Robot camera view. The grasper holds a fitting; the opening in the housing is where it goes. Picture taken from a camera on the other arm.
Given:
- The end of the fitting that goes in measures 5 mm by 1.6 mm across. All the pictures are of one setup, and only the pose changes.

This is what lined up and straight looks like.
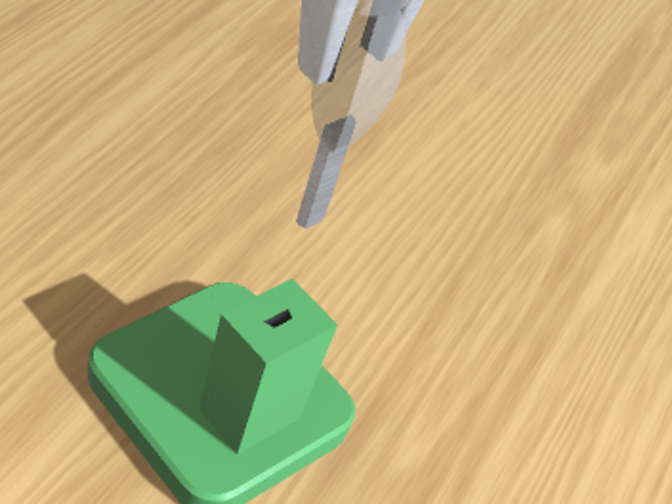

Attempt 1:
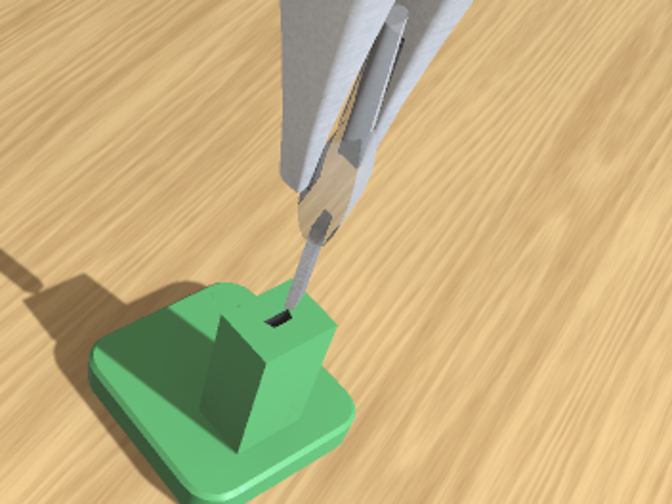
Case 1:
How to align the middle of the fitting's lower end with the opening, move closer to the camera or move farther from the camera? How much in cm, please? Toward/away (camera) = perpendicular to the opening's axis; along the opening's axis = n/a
0.2 cm farther

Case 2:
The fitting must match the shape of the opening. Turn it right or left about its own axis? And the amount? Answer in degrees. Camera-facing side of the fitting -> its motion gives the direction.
24 degrees left

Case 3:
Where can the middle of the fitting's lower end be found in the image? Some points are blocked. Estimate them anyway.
(293, 302)

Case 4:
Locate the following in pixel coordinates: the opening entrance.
(279, 319)

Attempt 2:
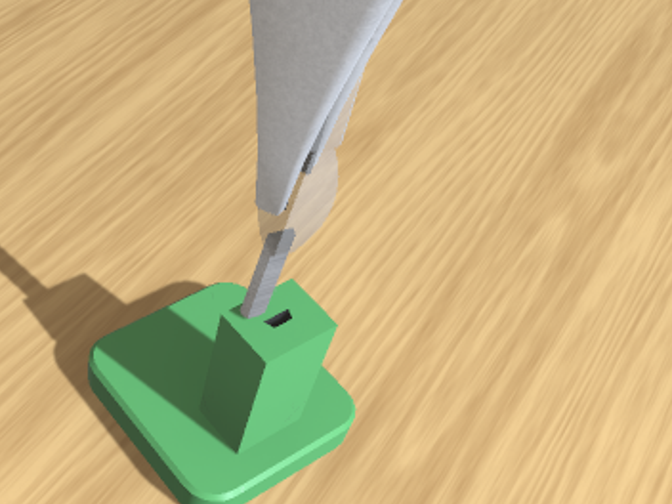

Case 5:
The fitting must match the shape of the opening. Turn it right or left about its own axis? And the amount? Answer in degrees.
6 degrees right

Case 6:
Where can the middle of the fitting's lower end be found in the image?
(252, 314)

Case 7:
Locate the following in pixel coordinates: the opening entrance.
(279, 319)

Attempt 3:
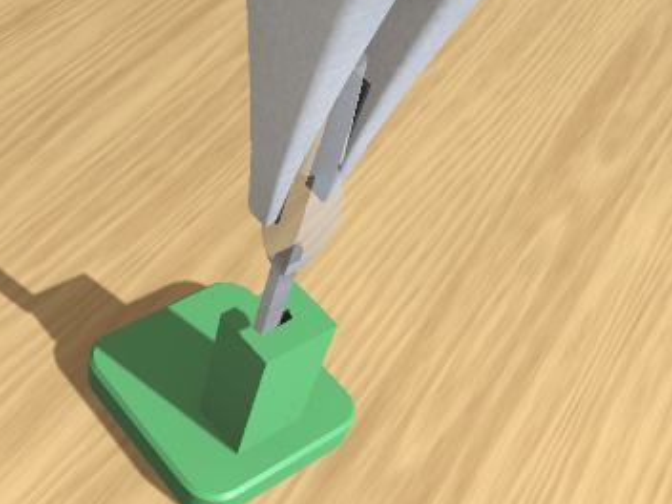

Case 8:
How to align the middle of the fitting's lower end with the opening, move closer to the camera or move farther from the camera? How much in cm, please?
0.6 cm farther

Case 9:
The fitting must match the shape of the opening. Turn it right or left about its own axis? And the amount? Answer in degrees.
0 degrees

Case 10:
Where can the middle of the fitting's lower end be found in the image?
(266, 328)

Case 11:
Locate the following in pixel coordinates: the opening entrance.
(279, 319)

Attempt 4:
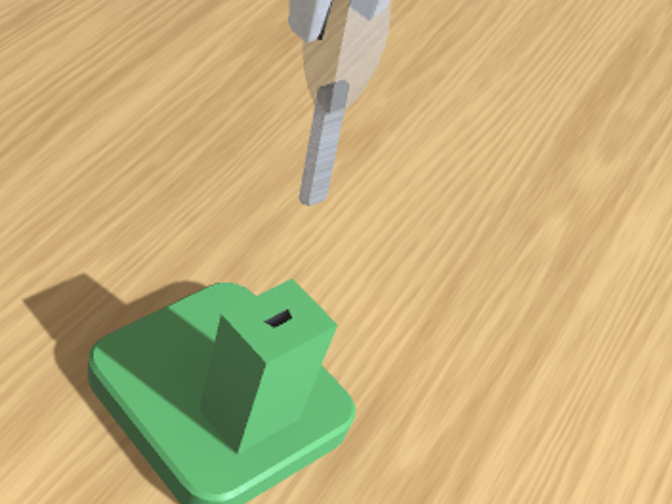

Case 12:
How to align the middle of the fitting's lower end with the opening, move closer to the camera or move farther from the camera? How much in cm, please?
0.3 cm closer

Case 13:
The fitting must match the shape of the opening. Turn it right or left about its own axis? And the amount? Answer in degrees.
2 degrees right

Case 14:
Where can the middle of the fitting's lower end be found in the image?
(313, 201)

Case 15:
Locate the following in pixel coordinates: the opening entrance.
(279, 319)

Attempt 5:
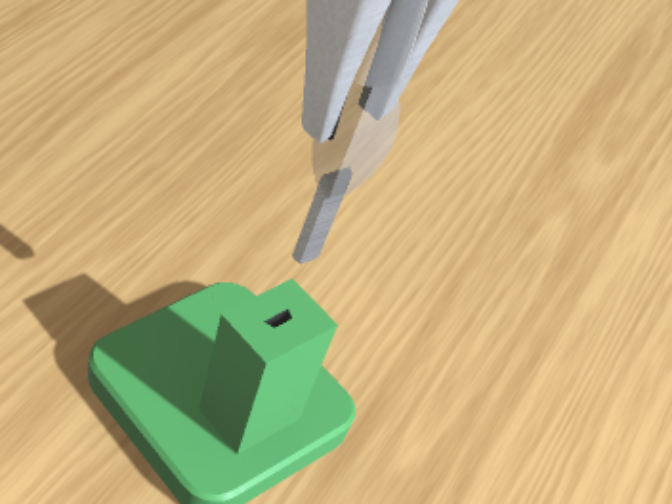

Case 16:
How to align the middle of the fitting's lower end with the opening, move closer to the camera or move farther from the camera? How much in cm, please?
0.3 cm closer

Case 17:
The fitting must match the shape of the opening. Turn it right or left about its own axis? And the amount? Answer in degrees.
8 degrees right

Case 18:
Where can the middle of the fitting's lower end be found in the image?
(305, 258)

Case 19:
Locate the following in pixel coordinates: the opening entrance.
(279, 319)

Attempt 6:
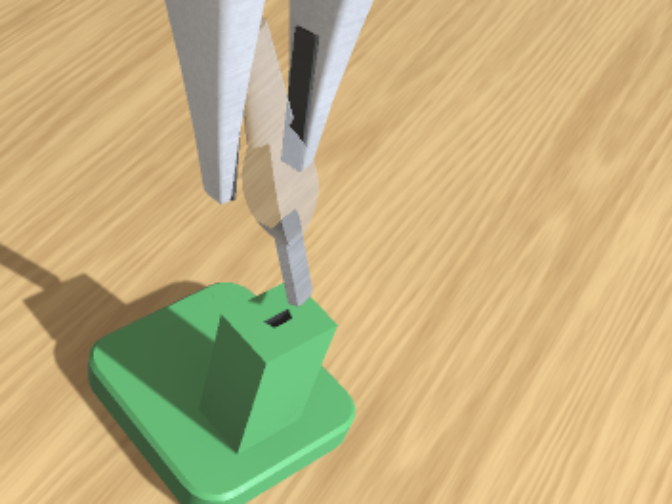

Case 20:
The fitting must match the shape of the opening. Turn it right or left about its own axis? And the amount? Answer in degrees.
9 degrees left

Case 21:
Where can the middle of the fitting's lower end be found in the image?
(302, 299)

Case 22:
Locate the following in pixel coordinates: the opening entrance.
(279, 319)

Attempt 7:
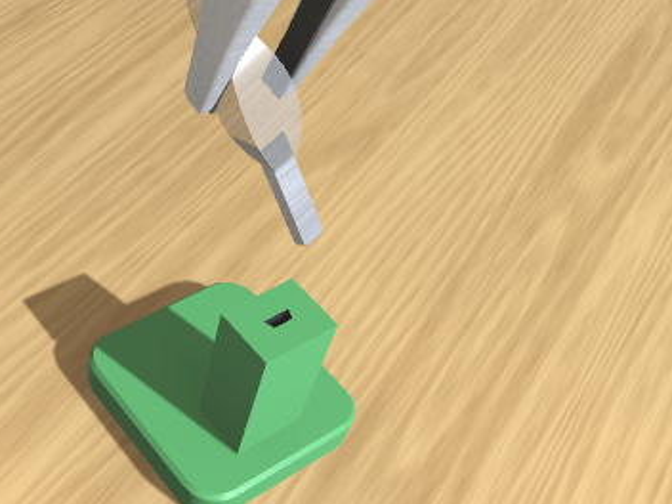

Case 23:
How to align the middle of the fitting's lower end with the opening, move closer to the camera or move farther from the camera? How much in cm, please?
0.1 cm farther

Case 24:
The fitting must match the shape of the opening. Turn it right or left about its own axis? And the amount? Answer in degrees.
0 degrees

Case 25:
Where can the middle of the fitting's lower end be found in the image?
(311, 238)

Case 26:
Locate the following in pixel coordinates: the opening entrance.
(279, 319)
